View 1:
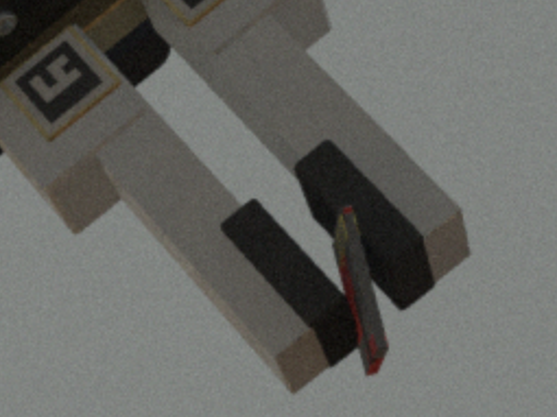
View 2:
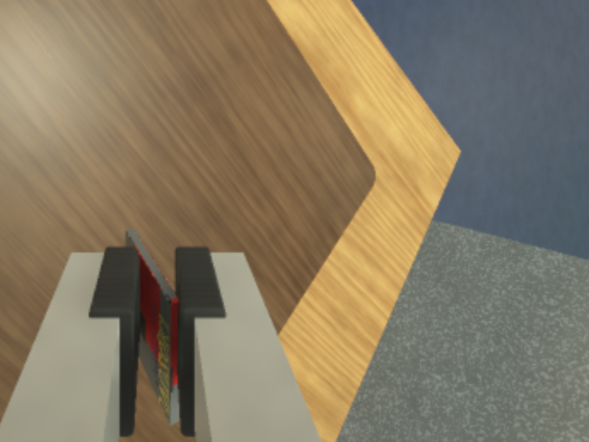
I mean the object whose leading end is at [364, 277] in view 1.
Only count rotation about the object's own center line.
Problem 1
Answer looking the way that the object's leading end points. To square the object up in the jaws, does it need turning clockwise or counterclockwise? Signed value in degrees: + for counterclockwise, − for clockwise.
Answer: -25
